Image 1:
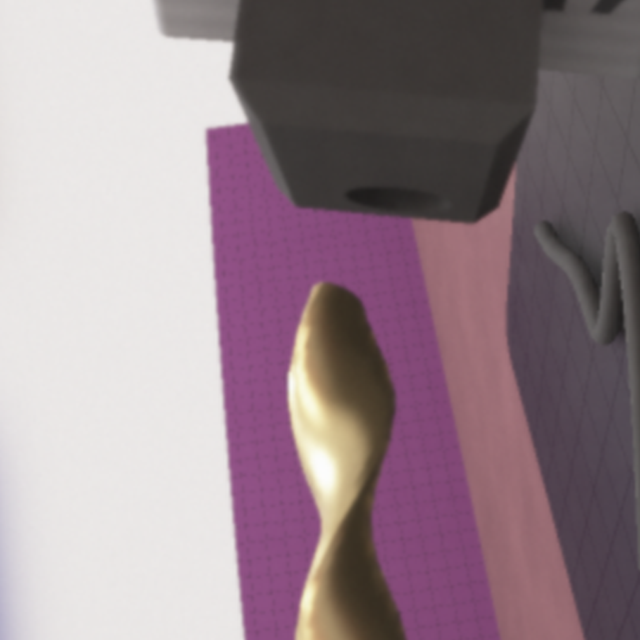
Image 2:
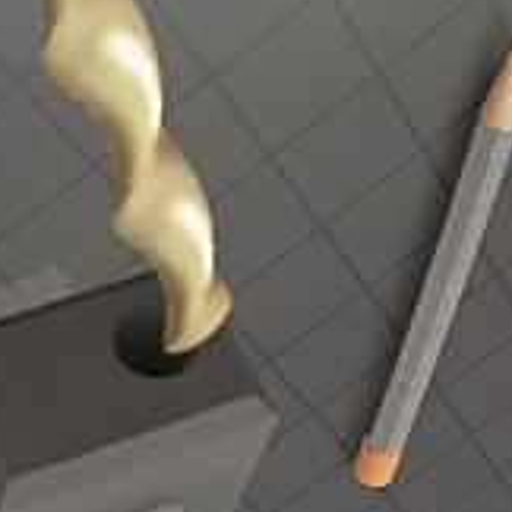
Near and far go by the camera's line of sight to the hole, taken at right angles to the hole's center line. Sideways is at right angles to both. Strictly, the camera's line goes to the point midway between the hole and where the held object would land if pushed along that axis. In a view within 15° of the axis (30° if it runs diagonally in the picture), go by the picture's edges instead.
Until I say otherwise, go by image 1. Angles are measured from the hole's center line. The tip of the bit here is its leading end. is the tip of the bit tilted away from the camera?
yes
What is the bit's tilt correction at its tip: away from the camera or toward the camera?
The tip needs 19.5° toward the camera.
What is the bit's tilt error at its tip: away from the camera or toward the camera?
The tip is off by 19.5° away from the camera.
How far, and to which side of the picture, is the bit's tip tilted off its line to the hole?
7.7° to the left
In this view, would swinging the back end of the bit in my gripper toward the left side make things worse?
No
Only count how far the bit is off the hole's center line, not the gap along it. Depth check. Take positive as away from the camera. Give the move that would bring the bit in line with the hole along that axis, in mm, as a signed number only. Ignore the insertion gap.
-1.2
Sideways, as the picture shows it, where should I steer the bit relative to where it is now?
Further right
